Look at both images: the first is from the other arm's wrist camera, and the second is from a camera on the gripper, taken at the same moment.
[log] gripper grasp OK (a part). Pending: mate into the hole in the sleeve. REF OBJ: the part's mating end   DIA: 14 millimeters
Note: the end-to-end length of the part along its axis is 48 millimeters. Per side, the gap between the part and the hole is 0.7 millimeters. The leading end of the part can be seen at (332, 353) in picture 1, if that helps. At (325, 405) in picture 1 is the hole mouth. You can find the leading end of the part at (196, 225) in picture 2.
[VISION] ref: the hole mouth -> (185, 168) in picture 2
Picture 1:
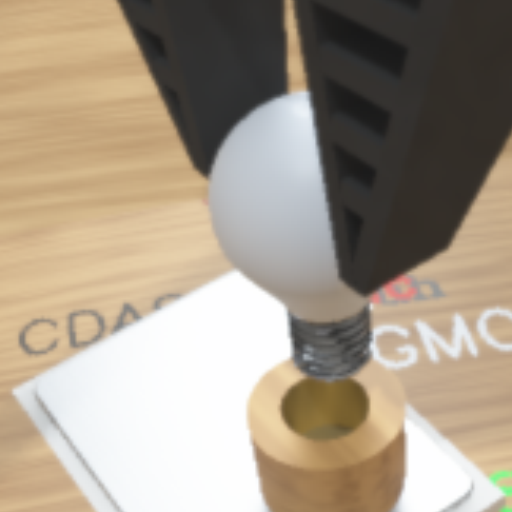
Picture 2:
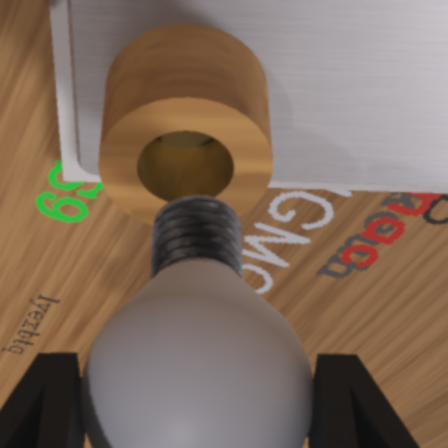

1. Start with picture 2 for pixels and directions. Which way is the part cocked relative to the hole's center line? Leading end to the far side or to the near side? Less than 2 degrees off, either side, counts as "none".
none
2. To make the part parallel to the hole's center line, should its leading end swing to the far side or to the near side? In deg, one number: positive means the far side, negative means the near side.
0.0
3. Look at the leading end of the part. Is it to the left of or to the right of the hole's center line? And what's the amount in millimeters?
1.8 mm right
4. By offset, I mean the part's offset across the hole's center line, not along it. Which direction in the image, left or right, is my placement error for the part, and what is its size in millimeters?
Right, 1.8 mm
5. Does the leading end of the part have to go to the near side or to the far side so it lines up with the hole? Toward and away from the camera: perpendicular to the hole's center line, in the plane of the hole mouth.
Near side
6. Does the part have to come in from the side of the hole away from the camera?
Yes
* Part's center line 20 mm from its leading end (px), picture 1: (323, 262)
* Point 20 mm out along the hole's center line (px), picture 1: (316, 320)
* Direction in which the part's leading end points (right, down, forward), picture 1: [0.07, 0.59, 0.80]
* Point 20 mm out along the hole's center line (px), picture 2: (184, 262)
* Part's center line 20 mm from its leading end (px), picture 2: (196, 325)
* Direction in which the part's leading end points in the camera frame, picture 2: [0.01, -0.78, 0.62]
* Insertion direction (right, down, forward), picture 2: [0.01, -0.78, 0.62]
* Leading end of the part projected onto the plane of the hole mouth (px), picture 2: (196, 186)
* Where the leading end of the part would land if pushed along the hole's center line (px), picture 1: (335, 389)
